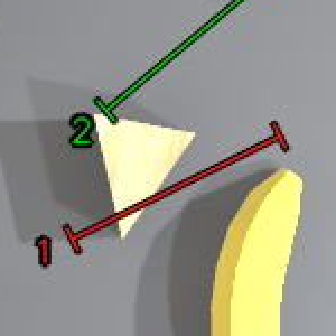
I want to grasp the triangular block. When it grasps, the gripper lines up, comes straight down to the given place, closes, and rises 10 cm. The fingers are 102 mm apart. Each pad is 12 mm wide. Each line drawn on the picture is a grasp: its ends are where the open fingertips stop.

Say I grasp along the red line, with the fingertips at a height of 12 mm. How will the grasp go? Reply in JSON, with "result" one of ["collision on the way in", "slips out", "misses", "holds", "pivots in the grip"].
{"result": "holds"}
